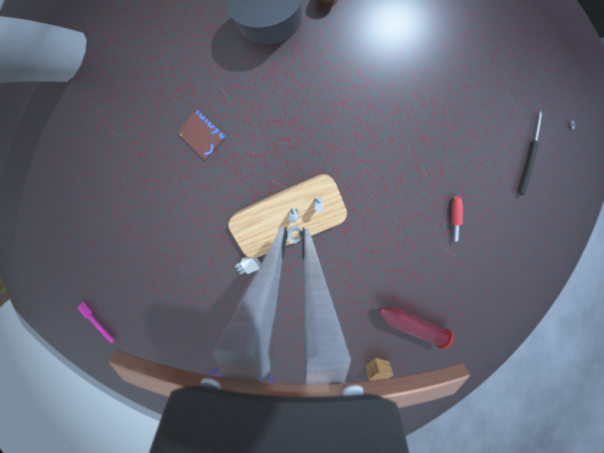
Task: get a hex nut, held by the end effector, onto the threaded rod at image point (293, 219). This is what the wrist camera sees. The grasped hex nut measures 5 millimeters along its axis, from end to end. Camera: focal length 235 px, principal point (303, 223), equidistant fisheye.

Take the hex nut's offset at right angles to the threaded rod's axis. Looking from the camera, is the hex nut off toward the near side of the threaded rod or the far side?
Far side

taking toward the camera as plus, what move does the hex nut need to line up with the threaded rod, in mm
+8.0 mm

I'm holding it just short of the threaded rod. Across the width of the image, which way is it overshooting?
To the right.

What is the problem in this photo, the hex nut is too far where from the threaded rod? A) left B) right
B

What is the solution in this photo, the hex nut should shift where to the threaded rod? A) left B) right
A
